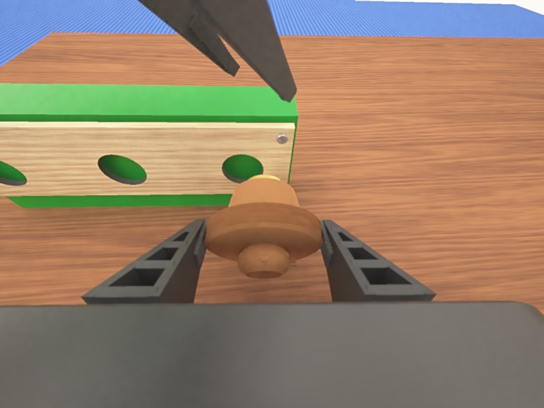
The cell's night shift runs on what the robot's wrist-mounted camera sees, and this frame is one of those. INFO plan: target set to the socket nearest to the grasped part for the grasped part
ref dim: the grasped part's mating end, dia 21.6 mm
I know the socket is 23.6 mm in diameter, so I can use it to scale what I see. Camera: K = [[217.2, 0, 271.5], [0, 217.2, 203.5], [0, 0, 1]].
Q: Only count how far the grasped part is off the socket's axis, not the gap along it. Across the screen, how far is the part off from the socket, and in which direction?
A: 11.9 mm to the right
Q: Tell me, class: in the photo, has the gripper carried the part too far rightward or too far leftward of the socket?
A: It has carried it too far rightward.
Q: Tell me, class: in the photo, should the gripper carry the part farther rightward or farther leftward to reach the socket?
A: It should carry it farther leftward.
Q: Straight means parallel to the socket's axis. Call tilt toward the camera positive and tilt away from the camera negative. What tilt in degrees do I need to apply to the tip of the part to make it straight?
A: -6°
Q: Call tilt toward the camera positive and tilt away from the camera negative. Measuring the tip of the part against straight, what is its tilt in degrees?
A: +6°
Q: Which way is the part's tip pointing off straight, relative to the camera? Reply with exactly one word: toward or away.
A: toward
